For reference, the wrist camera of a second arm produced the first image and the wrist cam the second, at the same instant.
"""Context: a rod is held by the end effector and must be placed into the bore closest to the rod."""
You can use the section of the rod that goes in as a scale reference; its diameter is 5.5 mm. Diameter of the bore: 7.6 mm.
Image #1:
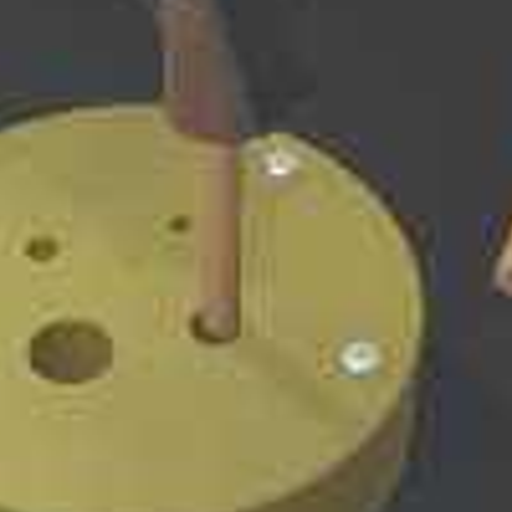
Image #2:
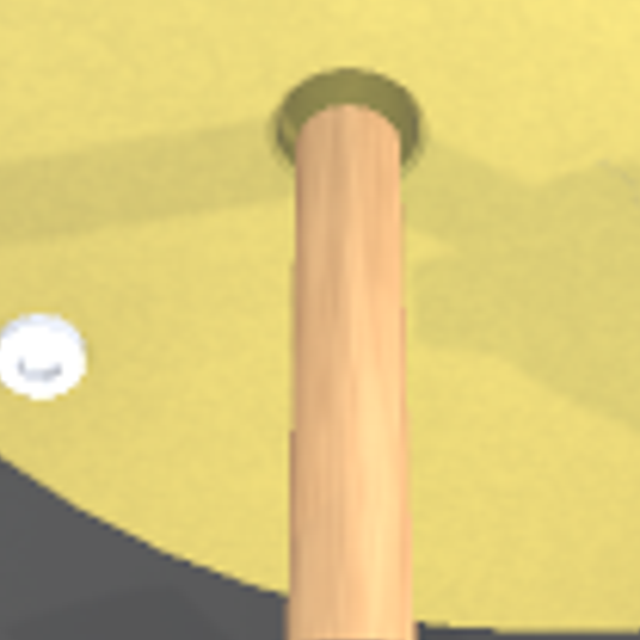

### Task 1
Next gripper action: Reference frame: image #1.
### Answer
It's lined up and straight, so push it straight in.
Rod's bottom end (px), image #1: (221, 322)
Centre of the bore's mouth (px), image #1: (216, 324)
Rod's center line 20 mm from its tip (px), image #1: (222, 226)
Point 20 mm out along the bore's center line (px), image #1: (217, 229)
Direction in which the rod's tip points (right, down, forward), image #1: [0.02, 0.67, 0.75]
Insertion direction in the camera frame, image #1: [0.02, 0.67, 0.75]
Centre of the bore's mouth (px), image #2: (347, 133)
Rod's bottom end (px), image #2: (347, 147)
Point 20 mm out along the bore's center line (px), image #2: (348, 390)
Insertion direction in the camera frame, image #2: [0.01, -0.49, 0.87]
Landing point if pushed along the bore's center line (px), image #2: (347, 146)
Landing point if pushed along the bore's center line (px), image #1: (221, 322)
